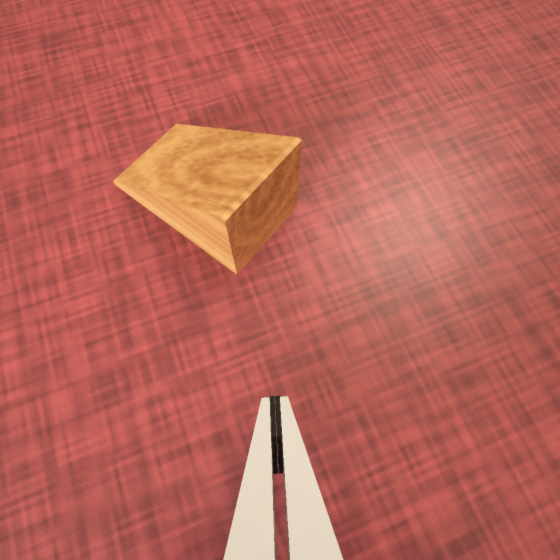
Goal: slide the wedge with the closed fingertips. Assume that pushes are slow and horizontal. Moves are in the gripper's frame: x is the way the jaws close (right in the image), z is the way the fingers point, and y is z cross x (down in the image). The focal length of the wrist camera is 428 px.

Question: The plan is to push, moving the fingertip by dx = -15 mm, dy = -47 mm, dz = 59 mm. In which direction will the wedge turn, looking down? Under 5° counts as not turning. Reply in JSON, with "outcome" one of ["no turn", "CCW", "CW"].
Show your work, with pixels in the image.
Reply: The push goes from (275, 414) to (228, 219).
In the image, it goes mostly up.
The center of mass is at (218, 188).
The push's line passes through the center of mass.
Pushing up, through the center of mass, slides it with almost no turn.
Answer: {"outcome": "no turn"}
